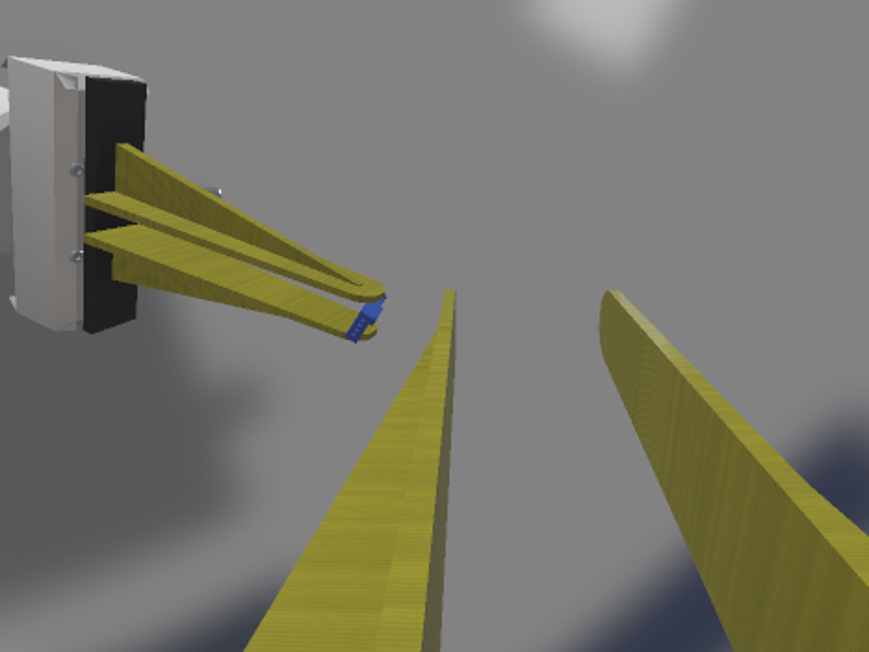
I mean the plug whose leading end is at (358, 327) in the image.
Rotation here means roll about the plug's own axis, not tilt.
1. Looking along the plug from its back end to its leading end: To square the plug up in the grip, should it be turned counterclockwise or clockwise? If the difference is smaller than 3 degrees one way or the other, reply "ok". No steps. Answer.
clockwise

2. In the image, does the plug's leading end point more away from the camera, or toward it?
toward

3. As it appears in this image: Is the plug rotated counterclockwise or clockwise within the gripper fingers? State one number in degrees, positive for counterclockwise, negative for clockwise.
-20

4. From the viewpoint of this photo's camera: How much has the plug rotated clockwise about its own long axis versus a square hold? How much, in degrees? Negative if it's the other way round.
20

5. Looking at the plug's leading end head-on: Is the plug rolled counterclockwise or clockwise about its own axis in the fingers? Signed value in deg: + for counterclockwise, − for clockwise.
-20
